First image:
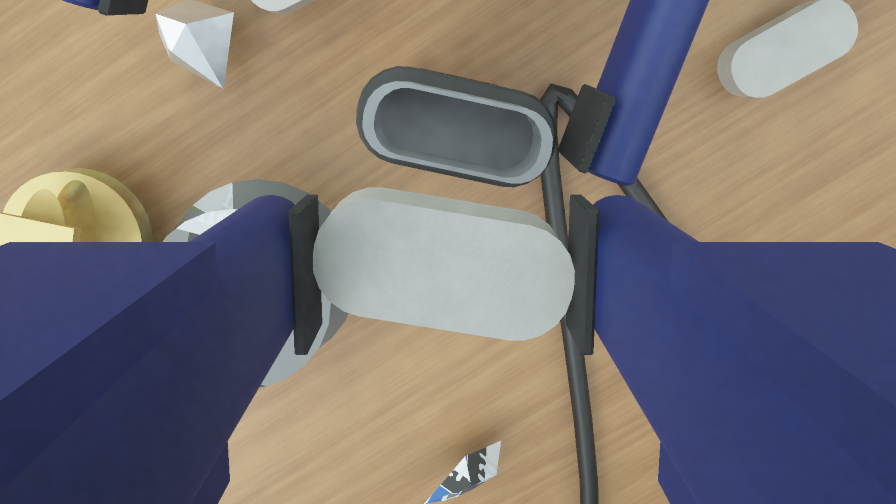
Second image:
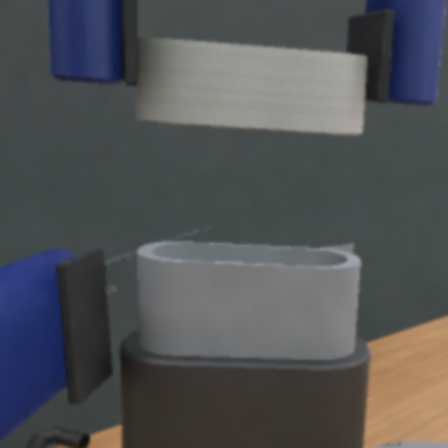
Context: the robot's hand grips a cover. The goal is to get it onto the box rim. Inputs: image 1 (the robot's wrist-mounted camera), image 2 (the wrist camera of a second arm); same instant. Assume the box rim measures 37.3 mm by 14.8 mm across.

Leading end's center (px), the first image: [444, 252]
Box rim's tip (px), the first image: [457, 133]
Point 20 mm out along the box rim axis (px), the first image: [459, 141]
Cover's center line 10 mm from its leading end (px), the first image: [444, 265]
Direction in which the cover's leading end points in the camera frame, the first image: [0.00, -0.22, 0.98]
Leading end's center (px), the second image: [251, 125]
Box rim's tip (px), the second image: [251, 254]
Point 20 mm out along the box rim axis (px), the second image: [254, 134]
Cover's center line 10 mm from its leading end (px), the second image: [253, 69]
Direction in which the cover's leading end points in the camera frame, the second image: [-0.07, 0.96, 0.27]
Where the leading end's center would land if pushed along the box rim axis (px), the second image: [248, 231]
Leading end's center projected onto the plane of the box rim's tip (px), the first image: [444, 230]

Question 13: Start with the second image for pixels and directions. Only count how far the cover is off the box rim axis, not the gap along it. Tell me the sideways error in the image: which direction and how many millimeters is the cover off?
Left, 0.6 mm

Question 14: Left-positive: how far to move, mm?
-0.6 mm

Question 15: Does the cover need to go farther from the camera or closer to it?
Closer to the camera, by 19.3 mm.

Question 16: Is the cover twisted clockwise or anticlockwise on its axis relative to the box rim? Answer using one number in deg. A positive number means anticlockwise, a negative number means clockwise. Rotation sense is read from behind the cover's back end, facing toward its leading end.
+3

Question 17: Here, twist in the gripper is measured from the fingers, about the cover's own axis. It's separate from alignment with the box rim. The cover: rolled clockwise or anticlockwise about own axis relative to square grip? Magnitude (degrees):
10 degrees clockwise

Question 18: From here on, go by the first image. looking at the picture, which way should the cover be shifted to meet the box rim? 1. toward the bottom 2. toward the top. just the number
2

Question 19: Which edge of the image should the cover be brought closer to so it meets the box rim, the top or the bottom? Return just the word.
top
